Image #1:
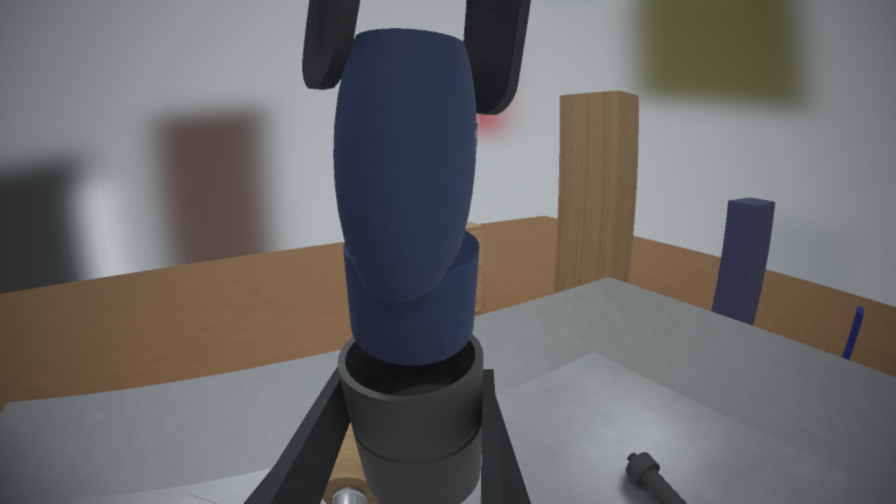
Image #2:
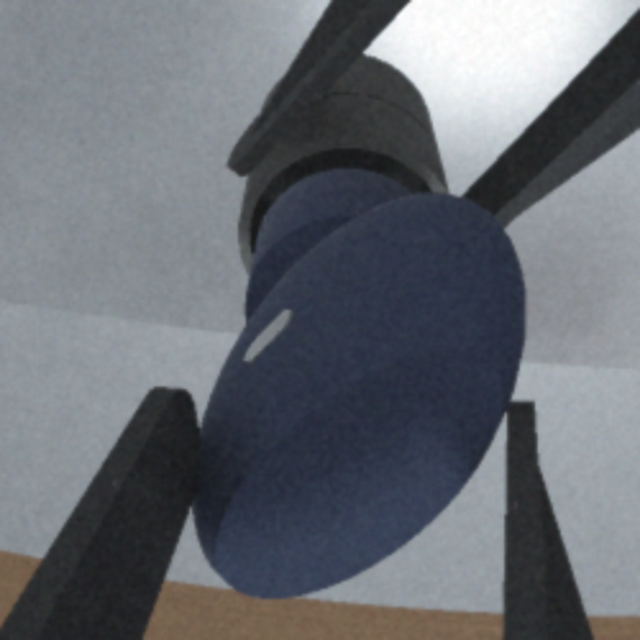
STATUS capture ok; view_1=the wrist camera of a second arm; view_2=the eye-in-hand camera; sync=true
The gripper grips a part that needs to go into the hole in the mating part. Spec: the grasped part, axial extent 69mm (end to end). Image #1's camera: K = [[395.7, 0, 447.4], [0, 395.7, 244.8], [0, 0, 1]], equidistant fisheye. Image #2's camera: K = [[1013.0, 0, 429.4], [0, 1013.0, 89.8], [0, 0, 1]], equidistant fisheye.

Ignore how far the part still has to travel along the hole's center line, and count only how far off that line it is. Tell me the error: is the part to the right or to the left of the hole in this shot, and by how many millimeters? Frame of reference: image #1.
To the right, 1 millimeter

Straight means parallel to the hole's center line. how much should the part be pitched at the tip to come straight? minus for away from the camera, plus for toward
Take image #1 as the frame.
+5°

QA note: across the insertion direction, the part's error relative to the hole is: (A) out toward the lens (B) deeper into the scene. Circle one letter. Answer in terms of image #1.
A

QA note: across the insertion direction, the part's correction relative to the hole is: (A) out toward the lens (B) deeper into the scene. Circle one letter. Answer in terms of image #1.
B

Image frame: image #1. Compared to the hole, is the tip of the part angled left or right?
Left.

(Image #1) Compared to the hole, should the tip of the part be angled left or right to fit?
Right.

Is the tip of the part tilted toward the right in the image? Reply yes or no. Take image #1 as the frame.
no
